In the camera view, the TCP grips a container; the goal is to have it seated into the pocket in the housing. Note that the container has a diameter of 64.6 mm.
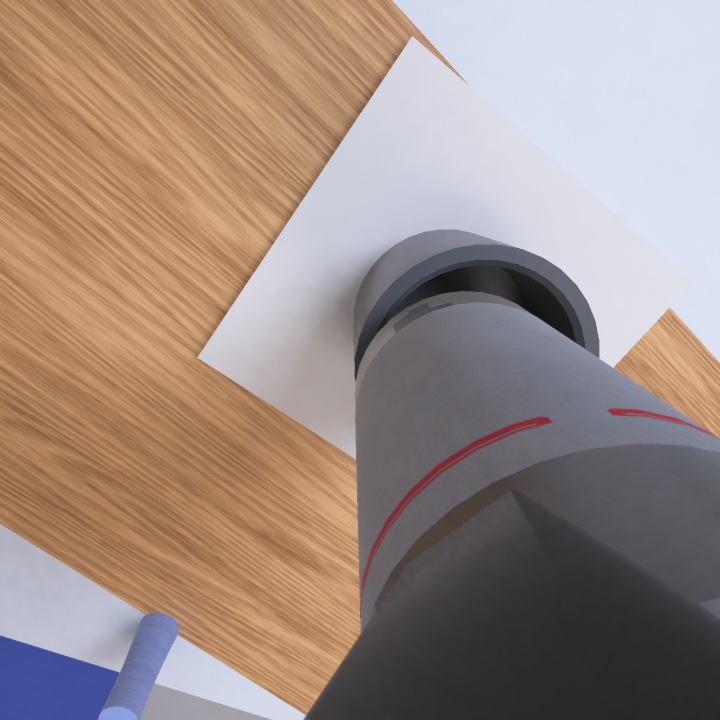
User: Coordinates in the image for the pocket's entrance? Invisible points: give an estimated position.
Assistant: (477, 369)
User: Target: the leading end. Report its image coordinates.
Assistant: (457, 391)
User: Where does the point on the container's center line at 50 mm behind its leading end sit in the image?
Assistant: (503, 477)
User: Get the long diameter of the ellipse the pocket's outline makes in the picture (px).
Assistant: 208 px
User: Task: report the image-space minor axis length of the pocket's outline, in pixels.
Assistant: 188 px
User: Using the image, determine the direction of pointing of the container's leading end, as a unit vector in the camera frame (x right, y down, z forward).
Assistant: [-0.02, -0.32, 0.95]
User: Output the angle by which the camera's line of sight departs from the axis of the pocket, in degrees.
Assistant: 24°
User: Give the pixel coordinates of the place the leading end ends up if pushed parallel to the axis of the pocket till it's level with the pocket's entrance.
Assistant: (452, 383)
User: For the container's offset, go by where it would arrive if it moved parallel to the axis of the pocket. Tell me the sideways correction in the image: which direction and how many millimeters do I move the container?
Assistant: Right, 8 mm
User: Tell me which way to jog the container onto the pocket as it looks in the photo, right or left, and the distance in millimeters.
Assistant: Right, 8 millimeters
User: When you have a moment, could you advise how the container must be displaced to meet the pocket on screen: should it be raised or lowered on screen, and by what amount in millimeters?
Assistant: Raised, 5 mm
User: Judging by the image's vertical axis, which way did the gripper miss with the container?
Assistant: Down
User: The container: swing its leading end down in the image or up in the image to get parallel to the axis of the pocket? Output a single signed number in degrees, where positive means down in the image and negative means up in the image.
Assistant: 0
